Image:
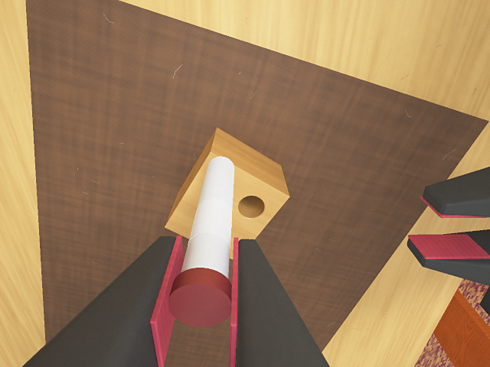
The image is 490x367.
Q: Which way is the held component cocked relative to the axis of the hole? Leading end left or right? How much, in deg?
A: 0°
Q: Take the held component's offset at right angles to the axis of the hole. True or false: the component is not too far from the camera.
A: True
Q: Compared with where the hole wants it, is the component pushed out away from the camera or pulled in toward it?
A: Pulled in
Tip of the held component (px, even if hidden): [221, 168]
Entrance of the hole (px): [251, 207]
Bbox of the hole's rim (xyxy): [238, 196, 264, 218]
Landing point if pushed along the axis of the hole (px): [221, 167]
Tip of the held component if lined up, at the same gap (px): [251, 208]
